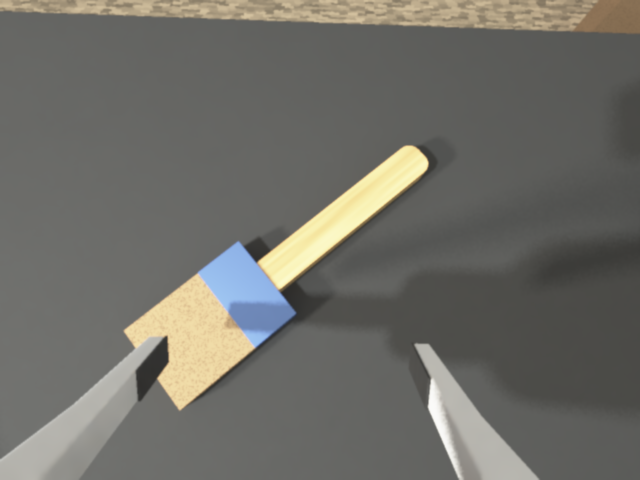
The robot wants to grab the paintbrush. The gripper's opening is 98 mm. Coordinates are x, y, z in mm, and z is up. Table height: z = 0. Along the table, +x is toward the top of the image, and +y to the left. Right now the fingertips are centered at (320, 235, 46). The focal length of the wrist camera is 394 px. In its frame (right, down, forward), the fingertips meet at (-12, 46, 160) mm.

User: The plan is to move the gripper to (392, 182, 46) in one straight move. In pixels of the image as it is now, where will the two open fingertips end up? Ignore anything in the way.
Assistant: (300, 182) and (517, 188)

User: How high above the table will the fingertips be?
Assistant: 46 mm

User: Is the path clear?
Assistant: Yes.

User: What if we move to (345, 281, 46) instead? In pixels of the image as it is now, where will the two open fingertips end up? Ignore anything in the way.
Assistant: (63, 287) and (297, 294)
